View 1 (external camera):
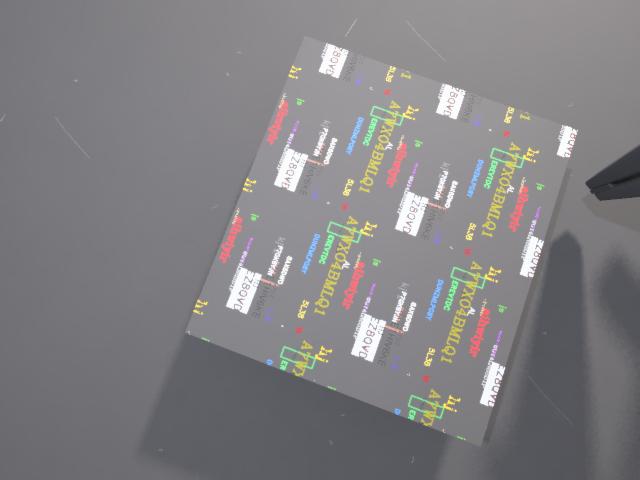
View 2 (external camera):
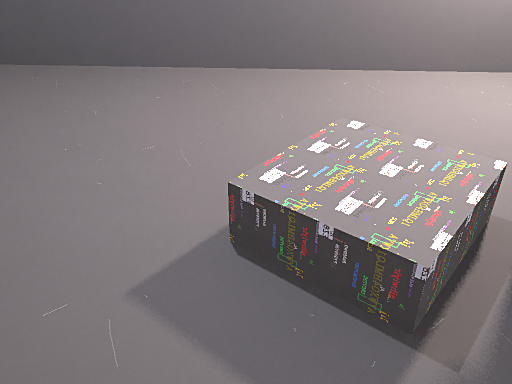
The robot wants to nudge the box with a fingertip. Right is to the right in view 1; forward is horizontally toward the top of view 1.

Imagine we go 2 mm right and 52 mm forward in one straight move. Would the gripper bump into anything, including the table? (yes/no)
no
